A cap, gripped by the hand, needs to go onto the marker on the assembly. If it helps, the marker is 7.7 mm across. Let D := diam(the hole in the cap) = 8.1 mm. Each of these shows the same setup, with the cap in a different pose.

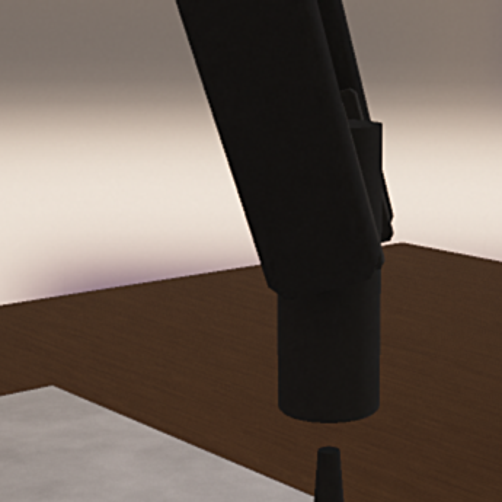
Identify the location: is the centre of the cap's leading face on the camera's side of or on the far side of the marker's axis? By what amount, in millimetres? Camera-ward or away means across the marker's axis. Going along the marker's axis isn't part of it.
0.0 mm
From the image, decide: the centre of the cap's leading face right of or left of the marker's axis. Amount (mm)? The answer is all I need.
0.0 mm
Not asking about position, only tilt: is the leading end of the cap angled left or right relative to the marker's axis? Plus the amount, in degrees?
0°
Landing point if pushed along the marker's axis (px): (328, 449)

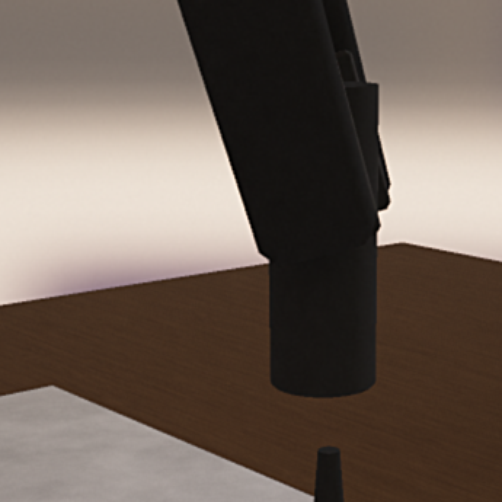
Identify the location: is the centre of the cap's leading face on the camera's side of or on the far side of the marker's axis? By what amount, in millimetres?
Camera's side, 4.3 mm
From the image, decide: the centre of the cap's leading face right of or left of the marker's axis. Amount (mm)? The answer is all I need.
Left, 0.6 mm
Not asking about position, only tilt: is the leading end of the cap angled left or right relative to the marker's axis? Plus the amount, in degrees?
0°
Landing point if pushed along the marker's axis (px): (323, 464)

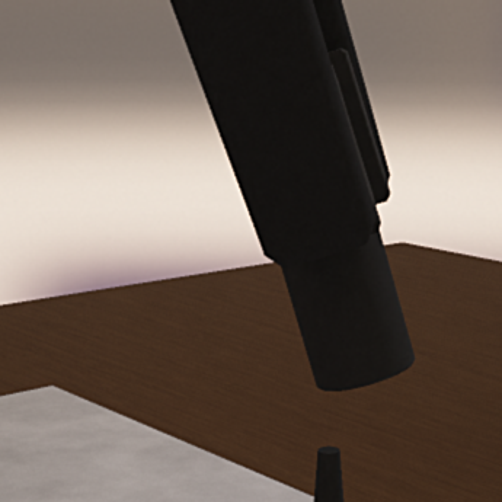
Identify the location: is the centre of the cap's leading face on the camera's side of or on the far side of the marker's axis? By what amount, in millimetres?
Camera's side, 0.7 mm
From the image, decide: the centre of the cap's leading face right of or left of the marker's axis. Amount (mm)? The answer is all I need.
Right, 3.8 mm
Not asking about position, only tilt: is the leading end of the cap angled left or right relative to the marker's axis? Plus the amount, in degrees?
Right, 16°
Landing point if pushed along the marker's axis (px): (365, 452)

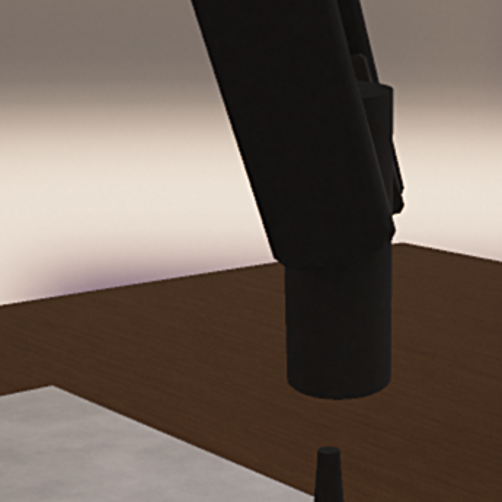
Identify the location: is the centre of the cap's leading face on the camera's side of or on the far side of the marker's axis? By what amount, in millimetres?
Camera's side, 2.5 mm
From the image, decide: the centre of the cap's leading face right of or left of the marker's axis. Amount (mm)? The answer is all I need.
Right, 1.0 mm
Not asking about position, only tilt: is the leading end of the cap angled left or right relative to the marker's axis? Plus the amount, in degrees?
Right, 1°
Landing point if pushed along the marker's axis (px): (338, 458)
